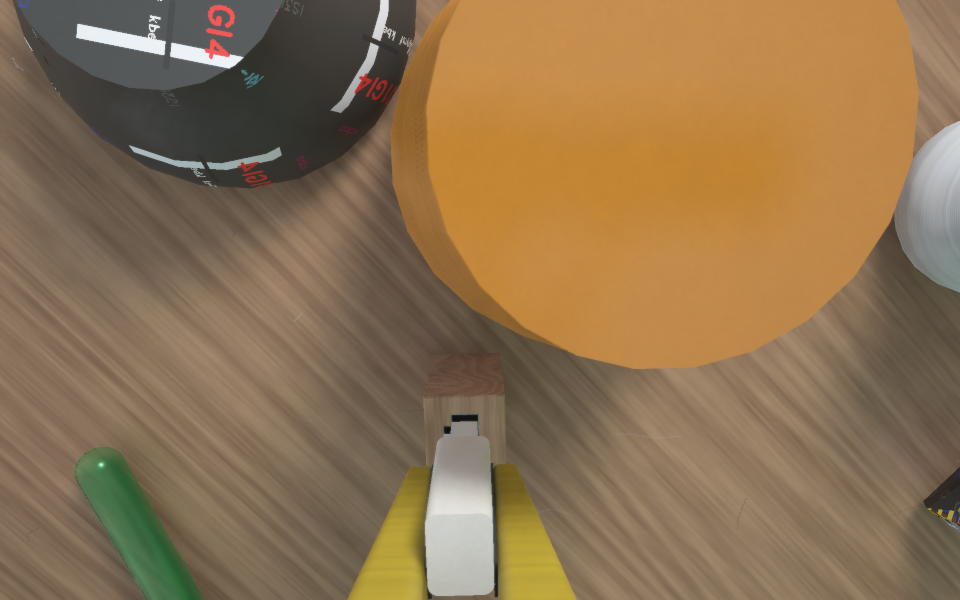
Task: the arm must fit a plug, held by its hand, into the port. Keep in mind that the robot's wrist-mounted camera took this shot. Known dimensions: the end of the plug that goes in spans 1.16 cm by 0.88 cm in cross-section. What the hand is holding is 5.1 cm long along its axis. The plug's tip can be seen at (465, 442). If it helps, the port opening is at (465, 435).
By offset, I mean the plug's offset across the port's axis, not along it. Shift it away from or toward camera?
Away
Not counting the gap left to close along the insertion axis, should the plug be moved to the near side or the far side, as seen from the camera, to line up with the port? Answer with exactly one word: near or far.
far
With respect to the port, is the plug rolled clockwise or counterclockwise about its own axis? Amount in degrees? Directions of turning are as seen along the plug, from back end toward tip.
0°
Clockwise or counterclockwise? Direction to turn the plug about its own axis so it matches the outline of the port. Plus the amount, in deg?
0°
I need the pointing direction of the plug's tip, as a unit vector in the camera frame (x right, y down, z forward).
[0.00, -0.19, 0.98]
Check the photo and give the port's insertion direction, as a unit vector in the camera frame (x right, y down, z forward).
[0.00, -0.19, 0.98]
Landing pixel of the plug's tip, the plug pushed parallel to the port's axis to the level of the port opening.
(465, 427)
